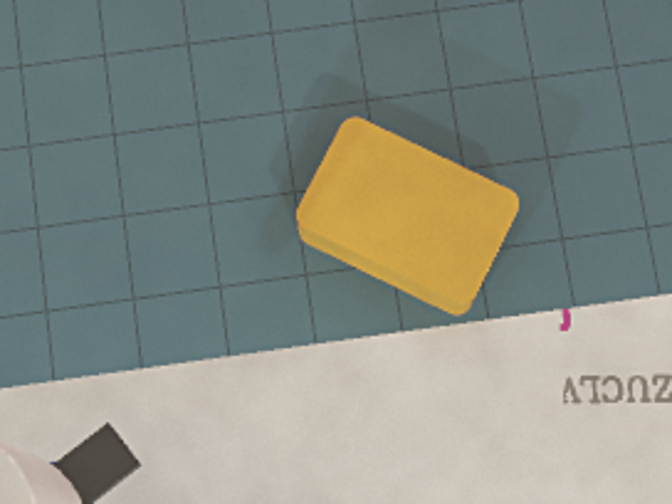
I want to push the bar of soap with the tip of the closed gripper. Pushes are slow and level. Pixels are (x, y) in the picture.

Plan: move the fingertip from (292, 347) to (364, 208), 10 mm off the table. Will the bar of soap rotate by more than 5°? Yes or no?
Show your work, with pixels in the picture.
In the picture, it goes mostly up.
The center of mass is at (406, 217).
The push's line passes left of the center of mass.
Pushing up, left of the center of mass, turns it clockwise.
Answer: Yes
